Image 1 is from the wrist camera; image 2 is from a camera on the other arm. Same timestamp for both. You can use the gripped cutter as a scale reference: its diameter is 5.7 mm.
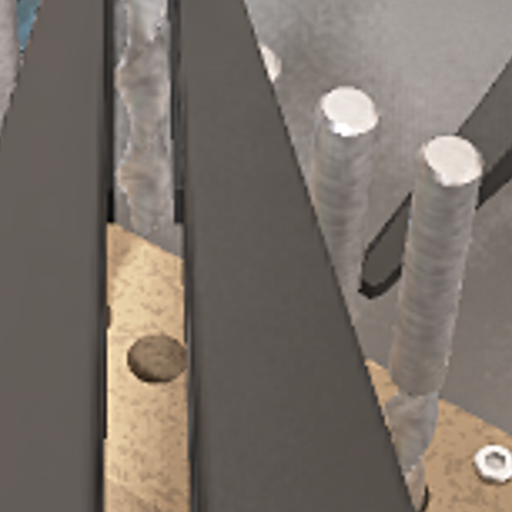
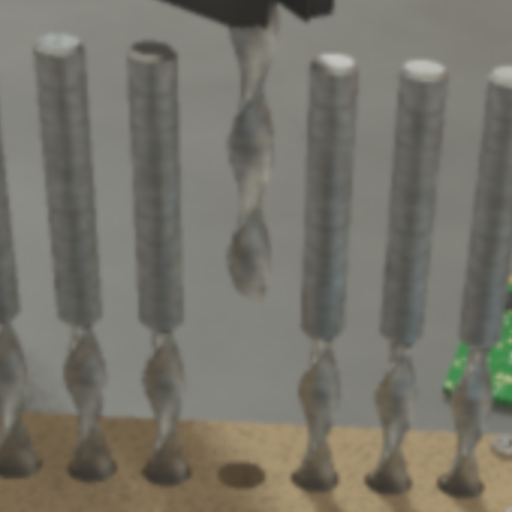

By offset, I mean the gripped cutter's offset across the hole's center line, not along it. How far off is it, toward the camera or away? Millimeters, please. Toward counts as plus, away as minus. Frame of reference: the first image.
+0.9 mm
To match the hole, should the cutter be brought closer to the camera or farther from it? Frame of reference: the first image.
Farther
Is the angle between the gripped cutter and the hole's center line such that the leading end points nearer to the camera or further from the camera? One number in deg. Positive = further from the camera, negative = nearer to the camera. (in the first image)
-1
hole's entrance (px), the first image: [156, 358]
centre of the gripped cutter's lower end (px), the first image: [143, 217]
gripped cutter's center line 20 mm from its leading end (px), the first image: [142, 87]
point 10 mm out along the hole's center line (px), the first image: [156, 306]
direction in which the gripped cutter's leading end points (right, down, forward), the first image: [0.01, 0.74, 0.67]
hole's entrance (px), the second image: [241, 475]
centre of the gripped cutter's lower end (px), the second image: [248, 291]
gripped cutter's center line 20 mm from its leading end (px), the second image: [251, 135]
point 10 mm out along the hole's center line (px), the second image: [241, 412]
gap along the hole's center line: 26.9 mm
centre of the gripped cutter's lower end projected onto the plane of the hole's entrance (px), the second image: [246, 469]
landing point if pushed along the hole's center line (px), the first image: [144, 365]
